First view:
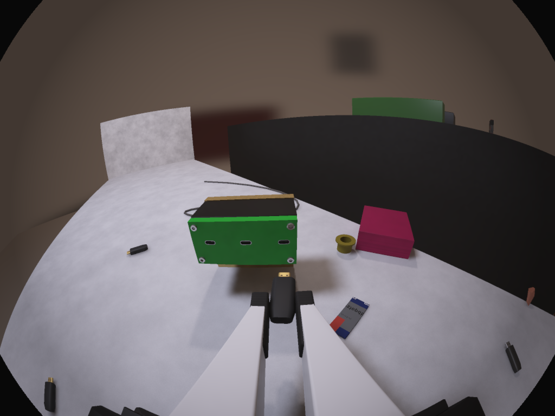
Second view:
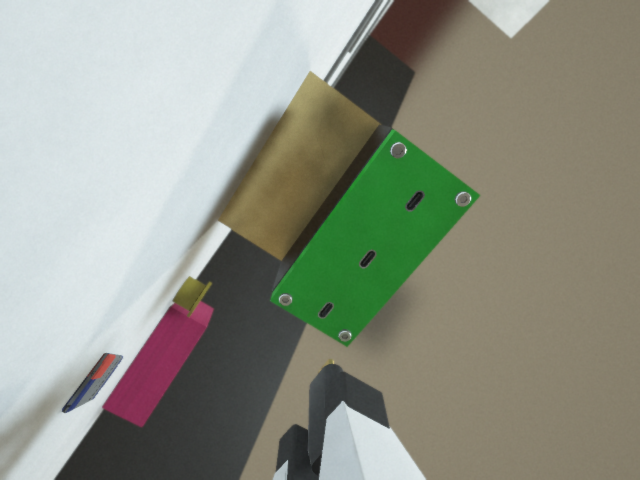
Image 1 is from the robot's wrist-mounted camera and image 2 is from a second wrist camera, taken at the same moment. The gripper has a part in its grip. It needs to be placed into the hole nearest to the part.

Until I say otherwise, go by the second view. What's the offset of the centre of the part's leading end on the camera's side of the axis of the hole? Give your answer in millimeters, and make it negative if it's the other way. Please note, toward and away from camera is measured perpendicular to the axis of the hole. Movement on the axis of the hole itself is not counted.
1
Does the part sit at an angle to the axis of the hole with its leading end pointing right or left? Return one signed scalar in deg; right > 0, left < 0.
-2
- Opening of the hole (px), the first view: (283, 242)
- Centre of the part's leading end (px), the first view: (284, 273)
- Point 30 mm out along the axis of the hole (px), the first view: (285, 264)
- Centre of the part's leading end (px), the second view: (325, 366)
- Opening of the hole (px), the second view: (325, 310)
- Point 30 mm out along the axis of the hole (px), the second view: (325, 350)
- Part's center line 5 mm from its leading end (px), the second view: (326, 375)
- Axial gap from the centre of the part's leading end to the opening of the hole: 40 mm
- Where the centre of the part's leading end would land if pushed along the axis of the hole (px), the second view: (326, 309)
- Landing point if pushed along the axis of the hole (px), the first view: (283, 242)
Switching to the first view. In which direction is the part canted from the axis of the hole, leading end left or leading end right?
Right
